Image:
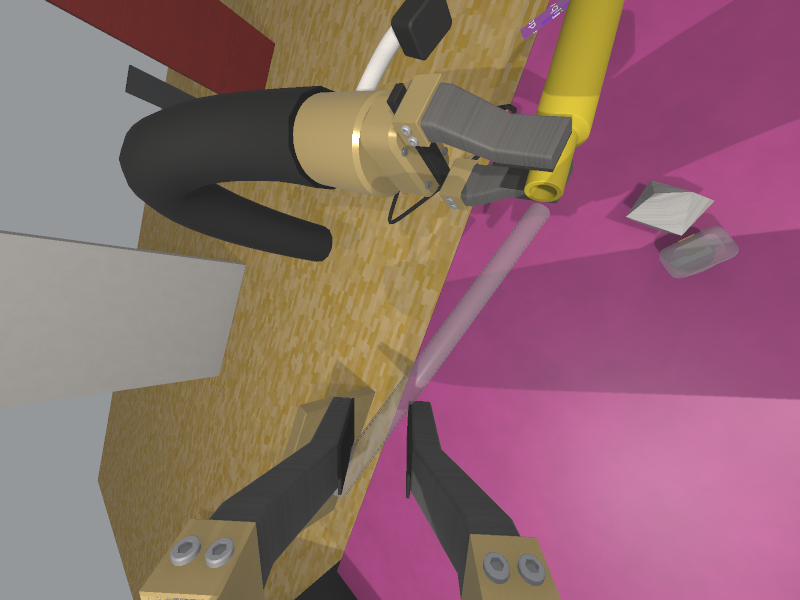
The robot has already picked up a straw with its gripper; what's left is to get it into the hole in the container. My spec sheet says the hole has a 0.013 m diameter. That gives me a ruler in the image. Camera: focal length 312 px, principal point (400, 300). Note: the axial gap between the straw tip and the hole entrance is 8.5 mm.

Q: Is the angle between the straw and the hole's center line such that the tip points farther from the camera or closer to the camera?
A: farther
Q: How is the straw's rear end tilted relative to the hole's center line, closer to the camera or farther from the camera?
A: closer
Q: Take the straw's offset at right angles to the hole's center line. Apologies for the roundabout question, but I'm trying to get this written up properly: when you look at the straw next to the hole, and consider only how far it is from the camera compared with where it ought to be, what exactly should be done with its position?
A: Move it closer to the camera
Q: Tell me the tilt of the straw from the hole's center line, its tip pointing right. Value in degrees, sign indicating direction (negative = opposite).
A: 18
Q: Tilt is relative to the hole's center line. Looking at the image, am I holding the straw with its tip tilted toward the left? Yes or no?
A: No
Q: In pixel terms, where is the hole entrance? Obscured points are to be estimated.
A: (542, 192)
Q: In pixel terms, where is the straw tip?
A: (540, 210)
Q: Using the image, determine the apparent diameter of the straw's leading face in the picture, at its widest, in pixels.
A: 21 px
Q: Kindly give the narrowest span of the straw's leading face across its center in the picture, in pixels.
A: 13 px
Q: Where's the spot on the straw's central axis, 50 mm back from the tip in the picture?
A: (482, 288)
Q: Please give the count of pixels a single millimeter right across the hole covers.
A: 2.1
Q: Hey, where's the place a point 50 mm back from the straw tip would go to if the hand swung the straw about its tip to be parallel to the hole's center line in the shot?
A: (514, 304)
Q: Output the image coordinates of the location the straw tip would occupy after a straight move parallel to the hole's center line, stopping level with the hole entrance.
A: (544, 195)
